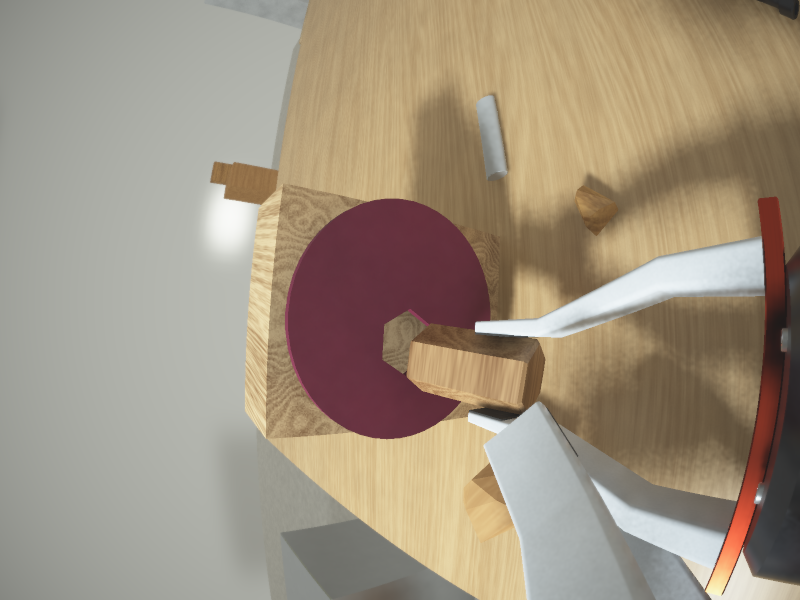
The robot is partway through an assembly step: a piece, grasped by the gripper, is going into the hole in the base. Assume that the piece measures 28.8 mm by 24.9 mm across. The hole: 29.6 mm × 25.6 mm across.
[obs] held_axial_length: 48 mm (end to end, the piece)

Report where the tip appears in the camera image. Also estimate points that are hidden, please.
[424, 357]
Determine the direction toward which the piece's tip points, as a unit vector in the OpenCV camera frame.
[-0.79, -0.09, 0.61]
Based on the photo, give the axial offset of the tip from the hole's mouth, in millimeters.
10.3
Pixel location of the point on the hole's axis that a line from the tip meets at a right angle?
[422, 344]
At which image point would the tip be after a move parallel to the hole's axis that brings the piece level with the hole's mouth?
[410, 354]
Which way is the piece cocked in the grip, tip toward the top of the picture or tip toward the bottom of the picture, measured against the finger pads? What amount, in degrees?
4 degrees up
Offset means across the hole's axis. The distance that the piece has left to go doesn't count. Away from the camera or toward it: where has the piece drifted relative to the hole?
Away from it
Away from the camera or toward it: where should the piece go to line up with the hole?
Toward it
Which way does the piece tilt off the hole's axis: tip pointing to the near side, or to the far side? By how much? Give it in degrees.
19 degrees to the near side
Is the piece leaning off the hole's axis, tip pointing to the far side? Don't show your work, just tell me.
No
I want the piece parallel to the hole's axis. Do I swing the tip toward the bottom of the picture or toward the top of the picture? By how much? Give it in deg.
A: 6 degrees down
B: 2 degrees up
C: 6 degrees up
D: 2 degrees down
D
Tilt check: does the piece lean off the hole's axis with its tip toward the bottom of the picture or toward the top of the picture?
Up
